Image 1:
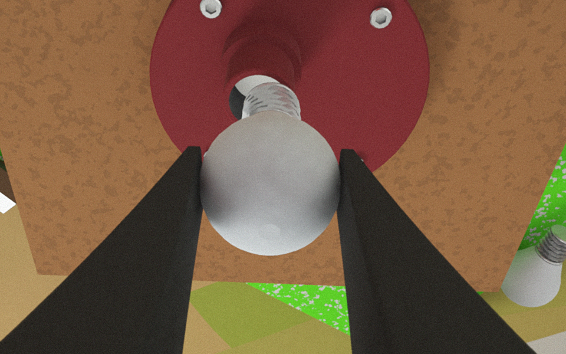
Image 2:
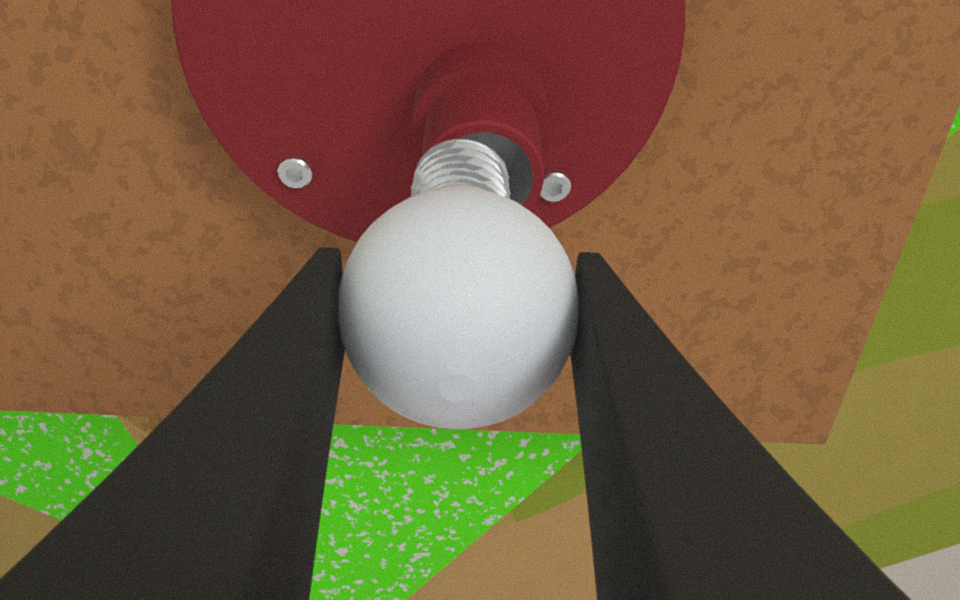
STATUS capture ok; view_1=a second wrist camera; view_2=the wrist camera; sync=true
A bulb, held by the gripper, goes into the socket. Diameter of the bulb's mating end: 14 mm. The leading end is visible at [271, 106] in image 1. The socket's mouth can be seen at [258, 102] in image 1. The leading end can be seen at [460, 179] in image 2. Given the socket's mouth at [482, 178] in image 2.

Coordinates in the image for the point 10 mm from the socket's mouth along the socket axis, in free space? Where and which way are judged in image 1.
[257, 124]

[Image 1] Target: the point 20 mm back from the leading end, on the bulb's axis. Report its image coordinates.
[270, 152]

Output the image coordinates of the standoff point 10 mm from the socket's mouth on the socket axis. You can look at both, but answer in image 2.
[483, 214]

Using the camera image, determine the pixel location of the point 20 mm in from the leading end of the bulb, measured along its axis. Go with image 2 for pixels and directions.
[459, 256]

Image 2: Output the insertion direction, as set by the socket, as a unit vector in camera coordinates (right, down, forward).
[-0.01, -0.59, 0.81]

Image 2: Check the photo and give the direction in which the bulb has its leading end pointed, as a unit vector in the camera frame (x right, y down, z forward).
[-0.01, -0.59, 0.81]

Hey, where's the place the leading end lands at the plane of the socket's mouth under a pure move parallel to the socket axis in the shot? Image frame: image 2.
[460, 176]

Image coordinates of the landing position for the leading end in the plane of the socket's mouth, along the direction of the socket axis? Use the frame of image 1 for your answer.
[271, 103]

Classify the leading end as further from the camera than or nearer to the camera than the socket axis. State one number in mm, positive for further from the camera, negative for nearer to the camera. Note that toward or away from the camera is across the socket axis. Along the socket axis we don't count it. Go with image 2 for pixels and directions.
0

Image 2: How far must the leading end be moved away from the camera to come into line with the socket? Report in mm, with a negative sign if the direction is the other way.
0

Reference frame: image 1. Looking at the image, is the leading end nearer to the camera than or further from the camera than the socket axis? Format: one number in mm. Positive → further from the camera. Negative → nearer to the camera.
0

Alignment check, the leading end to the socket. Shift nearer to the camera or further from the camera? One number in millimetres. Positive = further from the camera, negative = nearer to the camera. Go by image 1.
0
